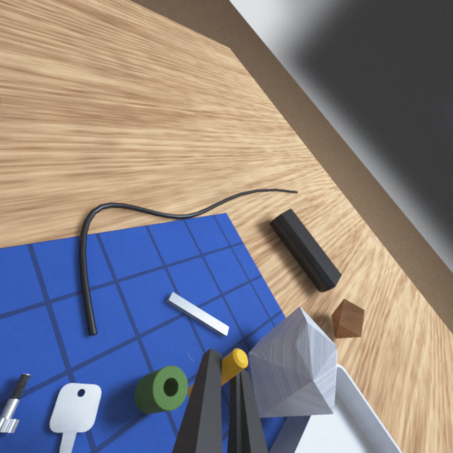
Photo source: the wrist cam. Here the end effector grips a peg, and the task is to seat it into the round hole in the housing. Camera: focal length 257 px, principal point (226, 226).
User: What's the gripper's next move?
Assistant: Swing the peg's back end 15.5° toward the bottom of the picture and 8.7° to the near side, pivoting on its leading end. Move the peg 6.1 mm toward the top of the picture and 4.6 mm to the far side. Then push it straight in.
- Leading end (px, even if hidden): (193, 395)
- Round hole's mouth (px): (171, 387)
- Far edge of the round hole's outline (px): (178, 385)
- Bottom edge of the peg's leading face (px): (195, 402)
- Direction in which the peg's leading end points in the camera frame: [-0.61, 0.70, 0.38]
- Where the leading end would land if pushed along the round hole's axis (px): (164, 401)
